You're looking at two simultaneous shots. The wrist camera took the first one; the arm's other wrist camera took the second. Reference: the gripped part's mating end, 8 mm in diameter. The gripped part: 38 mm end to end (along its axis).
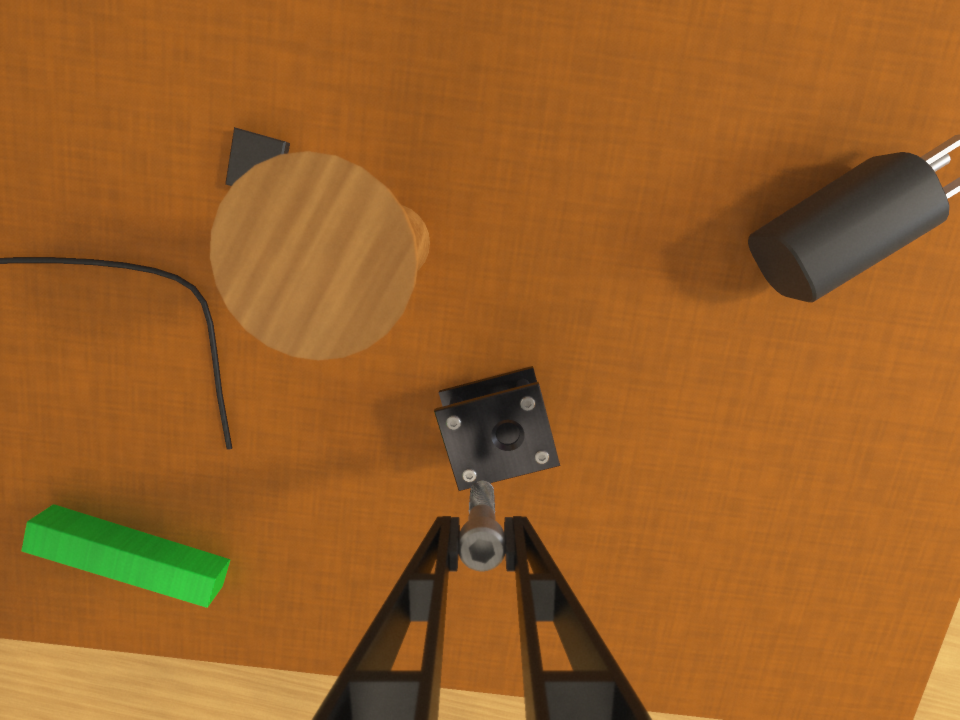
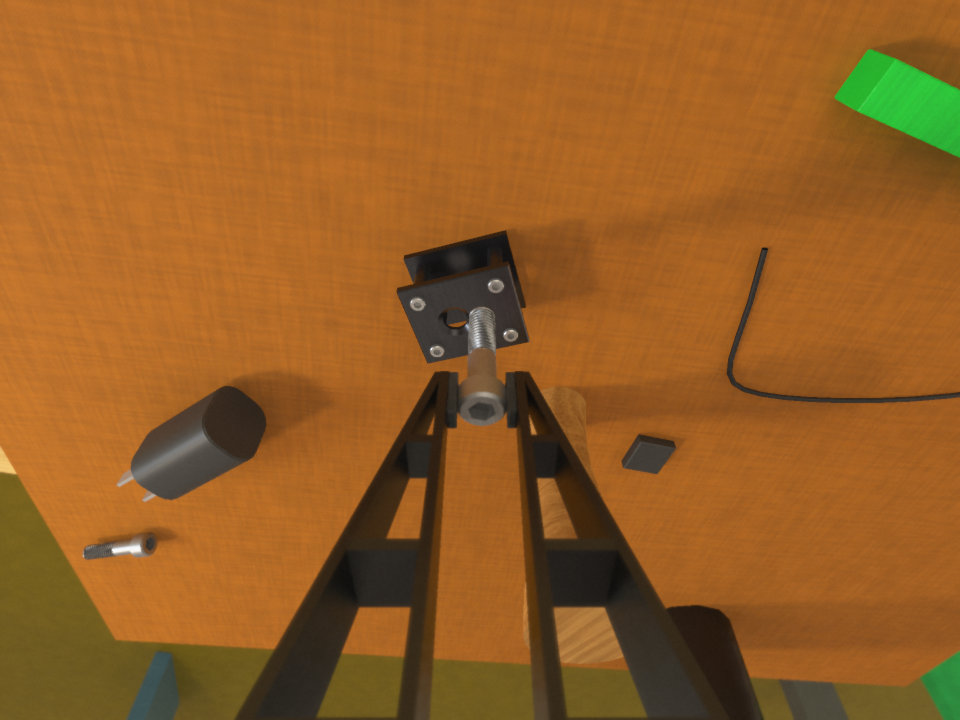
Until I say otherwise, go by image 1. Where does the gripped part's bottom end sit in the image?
(481, 491)
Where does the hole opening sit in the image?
(507, 435)
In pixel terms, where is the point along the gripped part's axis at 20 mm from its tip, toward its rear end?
(481, 519)
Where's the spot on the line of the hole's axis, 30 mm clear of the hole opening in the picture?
(512, 473)
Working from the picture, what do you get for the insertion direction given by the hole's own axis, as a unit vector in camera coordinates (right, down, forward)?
[0.00, -0.23, 0.97]
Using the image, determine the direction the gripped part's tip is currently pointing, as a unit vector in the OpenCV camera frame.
[0.00, -0.17, 0.99]
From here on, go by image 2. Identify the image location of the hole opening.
(455, 321)
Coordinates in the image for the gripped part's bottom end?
(481, 316)
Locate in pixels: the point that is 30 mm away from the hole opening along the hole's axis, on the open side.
(451, 381)
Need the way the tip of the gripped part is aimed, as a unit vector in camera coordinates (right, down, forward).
[0.00, -0.68, 0.74]
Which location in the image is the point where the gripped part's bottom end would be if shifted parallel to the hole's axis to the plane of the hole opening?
(481, 288)
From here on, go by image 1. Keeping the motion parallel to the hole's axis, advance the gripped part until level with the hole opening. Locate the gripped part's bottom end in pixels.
(481, 470)
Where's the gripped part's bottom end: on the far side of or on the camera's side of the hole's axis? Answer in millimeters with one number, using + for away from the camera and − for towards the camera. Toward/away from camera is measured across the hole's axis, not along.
12.5
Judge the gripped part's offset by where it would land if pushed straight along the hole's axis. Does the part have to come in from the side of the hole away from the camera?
Yes
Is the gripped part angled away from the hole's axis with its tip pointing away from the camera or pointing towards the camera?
Away
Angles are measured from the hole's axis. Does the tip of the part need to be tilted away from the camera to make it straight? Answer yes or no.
no
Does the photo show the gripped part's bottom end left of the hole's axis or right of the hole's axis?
Left
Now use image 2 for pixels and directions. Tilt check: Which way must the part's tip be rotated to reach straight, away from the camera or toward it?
The tip must be rotated 4° away from the camera.
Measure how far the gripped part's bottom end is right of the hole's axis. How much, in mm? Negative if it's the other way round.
8.4
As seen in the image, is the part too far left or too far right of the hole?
Too far right
